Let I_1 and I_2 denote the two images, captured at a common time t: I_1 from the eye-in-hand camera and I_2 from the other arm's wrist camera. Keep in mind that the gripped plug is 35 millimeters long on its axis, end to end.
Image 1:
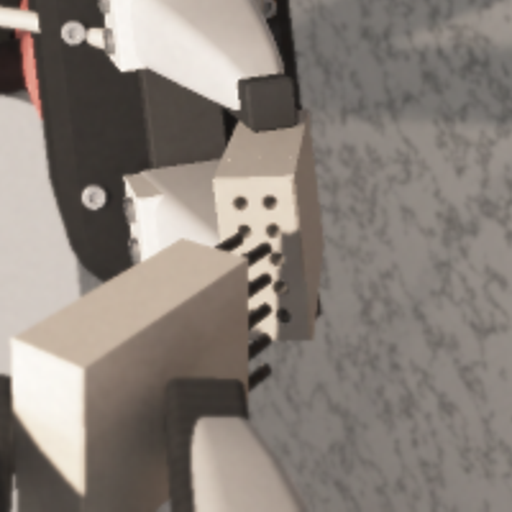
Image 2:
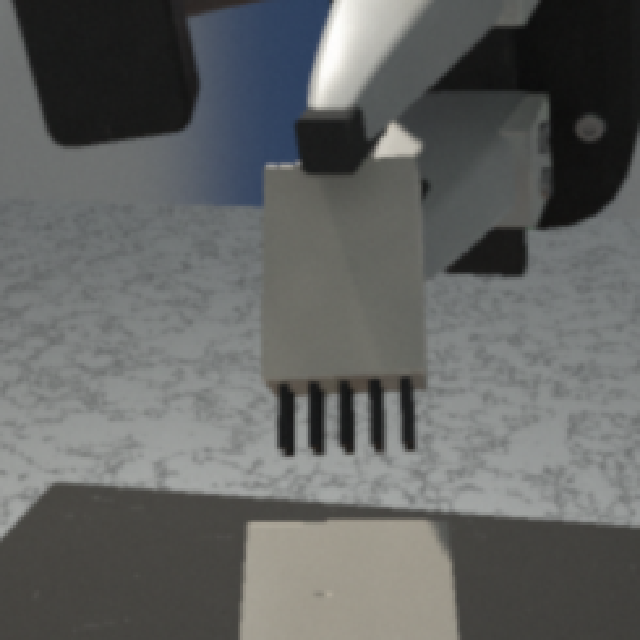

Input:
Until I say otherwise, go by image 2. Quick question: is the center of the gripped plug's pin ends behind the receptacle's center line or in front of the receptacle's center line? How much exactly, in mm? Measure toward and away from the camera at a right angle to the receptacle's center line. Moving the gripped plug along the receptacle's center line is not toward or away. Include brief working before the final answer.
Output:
Image 2: tip at [347, 449], receptacle at [347, 546]
Image 1: tip at [252, 303], receptacle at [262, 260]
Let g be the gap along the axis, d the offset away from image 2's camera, and s the offset to the right in image 2
s ≈ 0.1 mm
In image 2 it looks 10.6 mm out along the axis: 0.84 g - 0.54 d = 10.6
In image 1 it looks 0.1 mm across the axis (right is positive): 0.94 d + 0.34 s = 0.1
Solving: g = 12.7 mm, d = 0.1 mm
Final answer: Behind, 0.1 mm
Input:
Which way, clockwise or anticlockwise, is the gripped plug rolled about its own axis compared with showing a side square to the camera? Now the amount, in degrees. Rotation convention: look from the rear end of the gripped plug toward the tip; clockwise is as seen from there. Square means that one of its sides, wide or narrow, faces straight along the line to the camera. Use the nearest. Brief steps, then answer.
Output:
Across its tip, its midline runs from [280, 452] to [414, 446]
Square to the camera, that would run from [279, 450] to [415, 448]
So it's rolled about 8° clockwise
Final answer: Clockwise, 8 degrees
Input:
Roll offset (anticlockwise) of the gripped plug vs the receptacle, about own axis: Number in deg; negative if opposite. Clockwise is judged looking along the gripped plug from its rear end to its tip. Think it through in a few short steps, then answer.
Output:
Across its tip, its midline runs from [280, 452] to [414, 446]
Matched to the receptacle, that would run from [279, 450] to [414, 448]
So it's rolled about 8° clockwise
Final answer: -8
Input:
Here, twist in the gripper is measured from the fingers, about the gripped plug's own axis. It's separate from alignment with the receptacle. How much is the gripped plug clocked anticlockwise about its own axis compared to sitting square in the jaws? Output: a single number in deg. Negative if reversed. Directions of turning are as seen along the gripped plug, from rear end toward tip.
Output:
1
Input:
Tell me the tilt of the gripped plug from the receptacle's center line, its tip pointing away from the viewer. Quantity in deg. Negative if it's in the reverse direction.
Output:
25
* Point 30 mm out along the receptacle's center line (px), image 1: [233, 379]
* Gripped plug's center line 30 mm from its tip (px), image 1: [81, 429]
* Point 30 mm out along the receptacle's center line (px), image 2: [345, 337]
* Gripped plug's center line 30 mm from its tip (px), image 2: [343, 209]
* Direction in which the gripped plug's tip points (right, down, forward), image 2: [0.01, 0.93, -0.37]
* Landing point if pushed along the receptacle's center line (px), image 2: [348, 546]
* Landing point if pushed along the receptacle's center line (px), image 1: [263, 260]
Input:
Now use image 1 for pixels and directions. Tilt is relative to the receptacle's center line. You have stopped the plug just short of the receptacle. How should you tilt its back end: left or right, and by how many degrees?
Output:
Right, 23°
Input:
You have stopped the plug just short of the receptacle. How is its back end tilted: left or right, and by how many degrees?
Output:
Left, 23°
